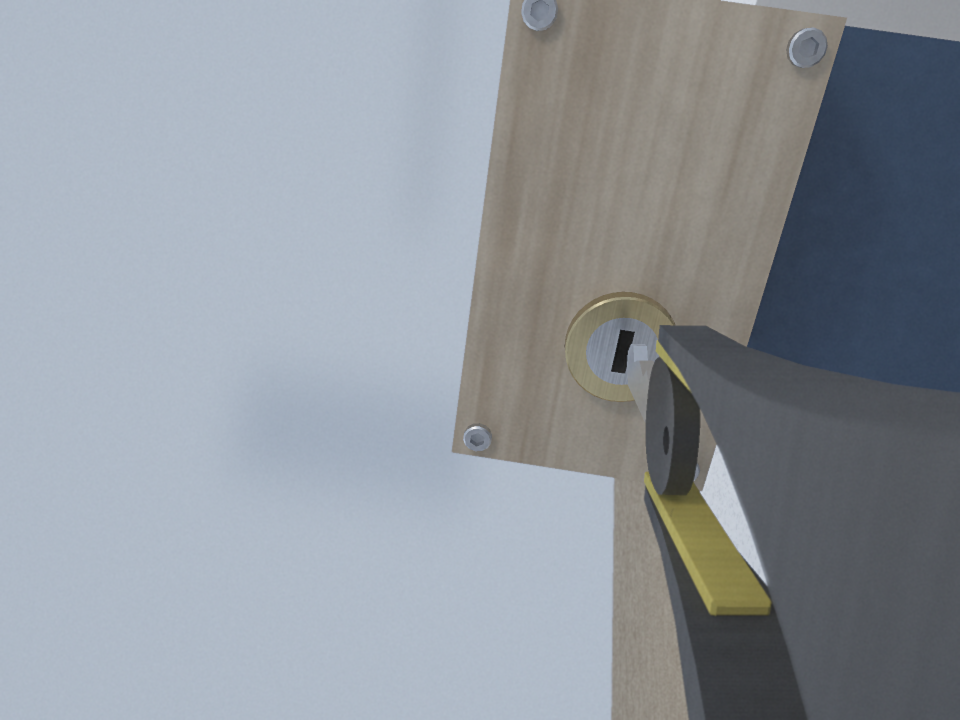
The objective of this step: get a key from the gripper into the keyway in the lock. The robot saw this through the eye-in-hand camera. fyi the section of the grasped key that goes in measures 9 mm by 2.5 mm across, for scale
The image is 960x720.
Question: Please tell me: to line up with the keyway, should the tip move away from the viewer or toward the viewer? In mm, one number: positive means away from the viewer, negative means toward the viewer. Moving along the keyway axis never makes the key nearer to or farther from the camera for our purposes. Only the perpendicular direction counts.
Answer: +2.3
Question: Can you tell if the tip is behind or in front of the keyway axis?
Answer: in front
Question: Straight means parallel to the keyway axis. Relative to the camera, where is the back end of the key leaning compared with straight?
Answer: Toward the camera
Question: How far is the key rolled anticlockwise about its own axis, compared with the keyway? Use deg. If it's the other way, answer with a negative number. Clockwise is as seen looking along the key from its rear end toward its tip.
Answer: +7
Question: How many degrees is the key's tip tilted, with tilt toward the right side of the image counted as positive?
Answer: -4°
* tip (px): (633, 358)
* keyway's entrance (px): (622, 351)
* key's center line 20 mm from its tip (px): (652, 393)
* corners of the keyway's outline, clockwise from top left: (620, 329), (635, 331), (625, 373), (610, 371)
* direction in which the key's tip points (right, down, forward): [0.05, -0.29, 0.96]
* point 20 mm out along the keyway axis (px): (633, 395)
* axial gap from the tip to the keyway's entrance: 9.8 mm
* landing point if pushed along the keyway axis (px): (628, 339)
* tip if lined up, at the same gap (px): (627, 371)
